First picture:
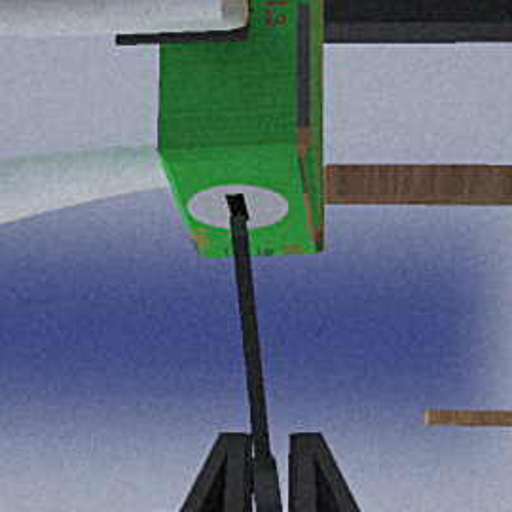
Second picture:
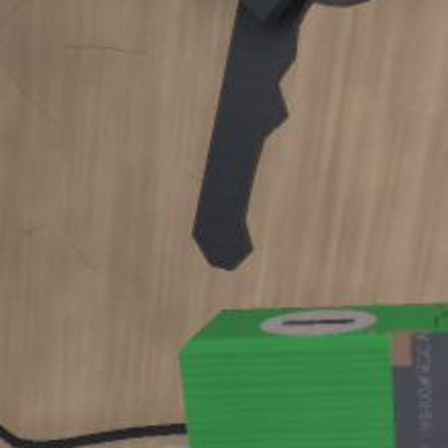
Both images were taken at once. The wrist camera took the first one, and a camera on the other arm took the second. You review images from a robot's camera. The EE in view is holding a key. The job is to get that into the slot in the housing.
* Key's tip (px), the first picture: (237, 216)
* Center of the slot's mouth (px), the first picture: (237, 207)
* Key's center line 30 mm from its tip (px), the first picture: (260, 441)
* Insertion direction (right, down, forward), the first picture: [0.01, -0.97, 0.22]
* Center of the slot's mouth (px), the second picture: (318, 322)
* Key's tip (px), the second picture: (222, 267)
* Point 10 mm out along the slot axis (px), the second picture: (312, 240)
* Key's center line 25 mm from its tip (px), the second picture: (266, 57)
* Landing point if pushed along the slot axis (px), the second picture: (227, 322)
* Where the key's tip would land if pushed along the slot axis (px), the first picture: (237, 169)
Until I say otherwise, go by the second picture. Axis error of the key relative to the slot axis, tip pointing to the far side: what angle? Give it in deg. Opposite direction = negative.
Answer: -1.3
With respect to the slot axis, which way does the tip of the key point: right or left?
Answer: Left
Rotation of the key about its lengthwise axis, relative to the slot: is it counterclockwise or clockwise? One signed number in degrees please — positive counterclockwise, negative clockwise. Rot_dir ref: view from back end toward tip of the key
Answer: -6.3
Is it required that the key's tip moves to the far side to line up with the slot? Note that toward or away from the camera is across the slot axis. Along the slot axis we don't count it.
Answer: No
